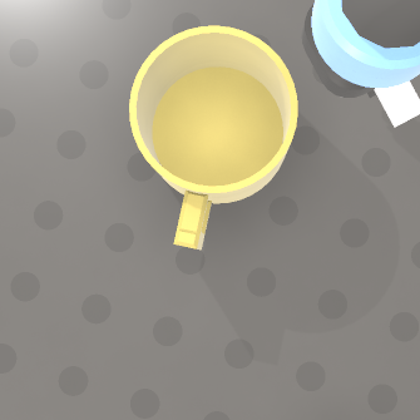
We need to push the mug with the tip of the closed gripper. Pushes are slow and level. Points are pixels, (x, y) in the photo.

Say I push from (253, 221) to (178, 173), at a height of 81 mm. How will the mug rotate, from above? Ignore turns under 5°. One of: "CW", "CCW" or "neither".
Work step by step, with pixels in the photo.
In the photo, it goes mostly left.
The center of mass is at (214, 134). Projected to the push's height, it's at (211, 123).
The push's line passes below the center of mass.
Pushing left, below the center of mass, turns it clockwise.
Answer: CW
